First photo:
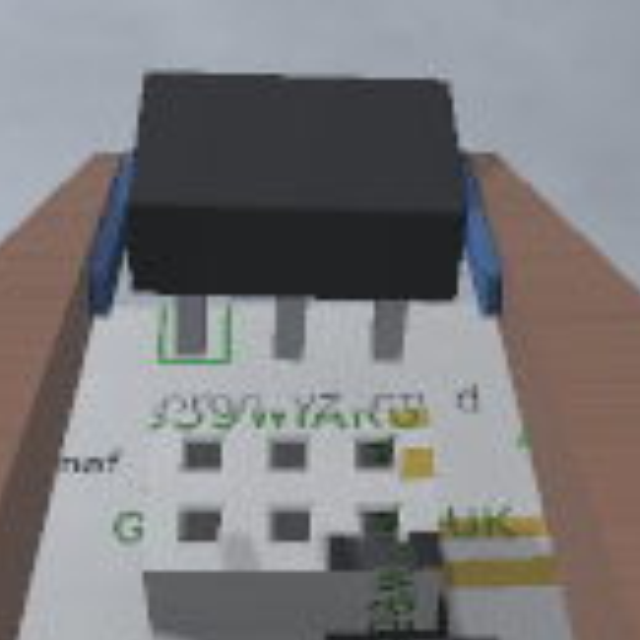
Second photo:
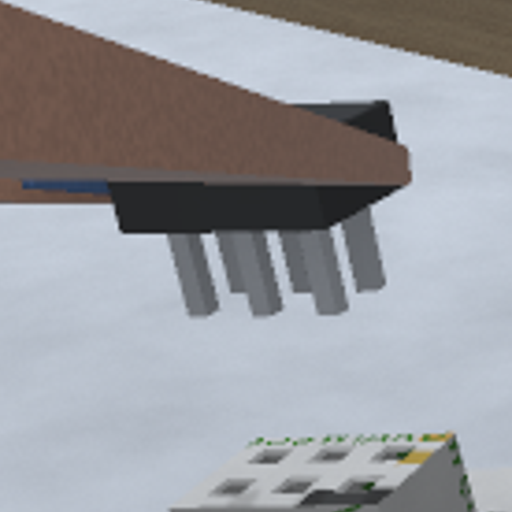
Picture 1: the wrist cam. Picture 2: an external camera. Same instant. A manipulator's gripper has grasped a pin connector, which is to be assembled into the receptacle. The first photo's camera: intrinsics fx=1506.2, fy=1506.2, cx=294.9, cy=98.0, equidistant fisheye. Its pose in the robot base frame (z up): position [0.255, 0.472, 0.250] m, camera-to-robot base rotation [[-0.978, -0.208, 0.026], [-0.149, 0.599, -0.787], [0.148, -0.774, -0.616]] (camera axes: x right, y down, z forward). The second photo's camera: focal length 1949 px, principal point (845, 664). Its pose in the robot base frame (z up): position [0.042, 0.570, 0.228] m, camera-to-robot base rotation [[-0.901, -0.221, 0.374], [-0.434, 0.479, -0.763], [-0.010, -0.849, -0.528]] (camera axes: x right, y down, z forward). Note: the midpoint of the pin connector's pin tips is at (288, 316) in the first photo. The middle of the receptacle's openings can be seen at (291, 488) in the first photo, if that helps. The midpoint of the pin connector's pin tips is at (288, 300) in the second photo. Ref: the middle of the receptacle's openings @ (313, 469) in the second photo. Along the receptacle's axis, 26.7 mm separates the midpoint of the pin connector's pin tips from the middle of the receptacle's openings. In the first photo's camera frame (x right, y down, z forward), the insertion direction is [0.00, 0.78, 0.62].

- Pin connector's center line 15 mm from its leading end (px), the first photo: (293, 226)
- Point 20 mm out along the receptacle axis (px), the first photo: (291, 394)
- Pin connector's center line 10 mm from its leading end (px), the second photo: (273, 240)
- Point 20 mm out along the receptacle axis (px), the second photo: (278, 356)
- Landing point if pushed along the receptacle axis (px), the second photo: (334, 451)
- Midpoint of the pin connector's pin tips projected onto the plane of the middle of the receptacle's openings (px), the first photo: (289, 446)

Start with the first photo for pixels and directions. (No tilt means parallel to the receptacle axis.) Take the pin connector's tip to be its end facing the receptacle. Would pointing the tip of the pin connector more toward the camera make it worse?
Yes

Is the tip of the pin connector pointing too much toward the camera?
Yes

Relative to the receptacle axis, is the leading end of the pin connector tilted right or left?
Left

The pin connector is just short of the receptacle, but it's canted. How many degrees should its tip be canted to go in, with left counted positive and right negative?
-2.2°

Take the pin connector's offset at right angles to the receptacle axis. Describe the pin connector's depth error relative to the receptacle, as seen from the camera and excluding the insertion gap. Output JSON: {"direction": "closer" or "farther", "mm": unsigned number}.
{"direction": "farther", "mm": 7}

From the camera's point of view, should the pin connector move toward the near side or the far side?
Toward the near side.

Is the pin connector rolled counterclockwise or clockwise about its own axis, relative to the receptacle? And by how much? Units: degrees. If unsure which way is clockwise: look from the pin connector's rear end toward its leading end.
Clockwise, 0.8°
